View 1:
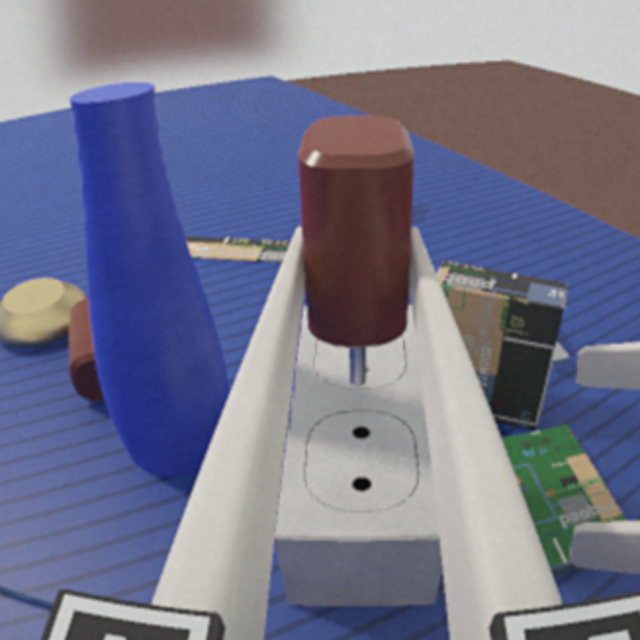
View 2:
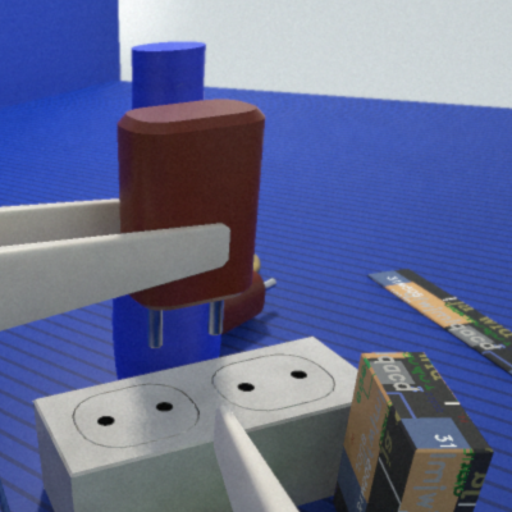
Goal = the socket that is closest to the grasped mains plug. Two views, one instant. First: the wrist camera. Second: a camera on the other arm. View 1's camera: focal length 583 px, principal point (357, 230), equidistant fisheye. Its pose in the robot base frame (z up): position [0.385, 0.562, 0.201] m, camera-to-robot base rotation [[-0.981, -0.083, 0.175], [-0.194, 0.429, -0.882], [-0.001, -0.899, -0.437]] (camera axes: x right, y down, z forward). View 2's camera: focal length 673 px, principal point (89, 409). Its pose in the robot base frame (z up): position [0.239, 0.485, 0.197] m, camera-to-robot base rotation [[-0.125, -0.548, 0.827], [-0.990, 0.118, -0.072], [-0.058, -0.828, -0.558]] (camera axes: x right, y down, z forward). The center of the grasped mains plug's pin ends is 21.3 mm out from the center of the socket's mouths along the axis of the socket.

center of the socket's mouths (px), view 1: (361, 457)
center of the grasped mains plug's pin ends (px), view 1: (357, 359)
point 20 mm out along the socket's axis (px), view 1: (361, 404)
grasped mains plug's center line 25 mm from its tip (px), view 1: (357, 279)
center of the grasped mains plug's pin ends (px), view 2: (185, 339)
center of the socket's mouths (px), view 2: (135, 413)
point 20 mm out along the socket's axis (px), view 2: (134, 356)
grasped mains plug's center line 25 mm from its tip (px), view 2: (187, 257)
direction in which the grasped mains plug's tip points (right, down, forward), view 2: [0.06, 0.83, 0.55]
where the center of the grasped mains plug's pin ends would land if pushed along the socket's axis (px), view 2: (183, 400)
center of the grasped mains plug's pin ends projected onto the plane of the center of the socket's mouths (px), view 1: (357, 415)
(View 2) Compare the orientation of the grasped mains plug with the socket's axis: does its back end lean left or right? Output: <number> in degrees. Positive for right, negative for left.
0
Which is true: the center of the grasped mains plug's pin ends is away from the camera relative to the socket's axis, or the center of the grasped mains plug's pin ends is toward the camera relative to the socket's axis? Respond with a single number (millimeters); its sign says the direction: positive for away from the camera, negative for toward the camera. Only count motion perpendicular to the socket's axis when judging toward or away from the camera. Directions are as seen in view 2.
7.4
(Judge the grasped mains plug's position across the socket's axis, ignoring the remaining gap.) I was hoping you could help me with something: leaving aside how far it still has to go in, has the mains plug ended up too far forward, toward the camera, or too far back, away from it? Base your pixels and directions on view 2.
back
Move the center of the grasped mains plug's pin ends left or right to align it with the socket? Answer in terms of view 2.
left
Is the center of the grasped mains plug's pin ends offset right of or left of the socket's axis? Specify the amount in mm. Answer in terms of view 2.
14.7 mm right
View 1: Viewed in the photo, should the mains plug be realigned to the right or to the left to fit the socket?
Right
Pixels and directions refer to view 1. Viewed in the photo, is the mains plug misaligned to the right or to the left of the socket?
Left
